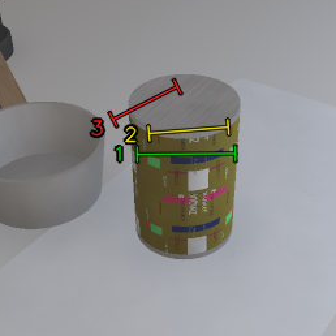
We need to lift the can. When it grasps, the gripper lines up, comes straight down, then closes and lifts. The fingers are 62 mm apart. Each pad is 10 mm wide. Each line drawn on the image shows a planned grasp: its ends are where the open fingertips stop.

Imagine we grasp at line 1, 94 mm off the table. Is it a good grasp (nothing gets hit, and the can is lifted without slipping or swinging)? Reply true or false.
false
